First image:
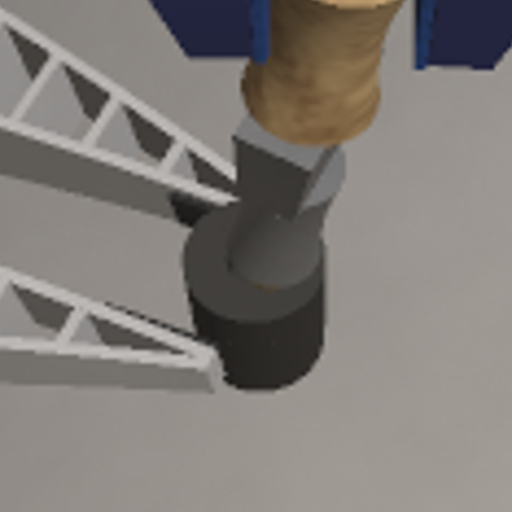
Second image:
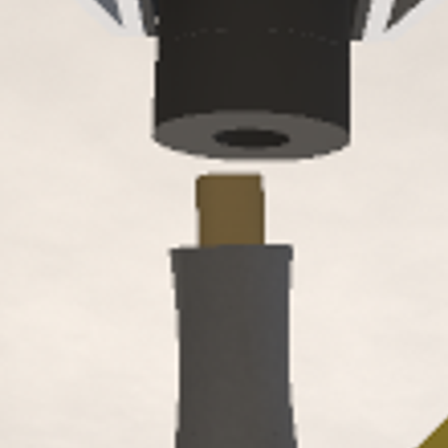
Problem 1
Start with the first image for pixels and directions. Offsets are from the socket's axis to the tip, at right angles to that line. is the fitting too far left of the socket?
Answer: no
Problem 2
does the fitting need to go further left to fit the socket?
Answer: yes
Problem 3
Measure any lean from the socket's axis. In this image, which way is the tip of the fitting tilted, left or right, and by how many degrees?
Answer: Left, 7.4 degrees
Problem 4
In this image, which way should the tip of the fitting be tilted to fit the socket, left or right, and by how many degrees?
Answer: Right, 7.4 degrees
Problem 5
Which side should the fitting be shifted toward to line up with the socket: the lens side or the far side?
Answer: the far side
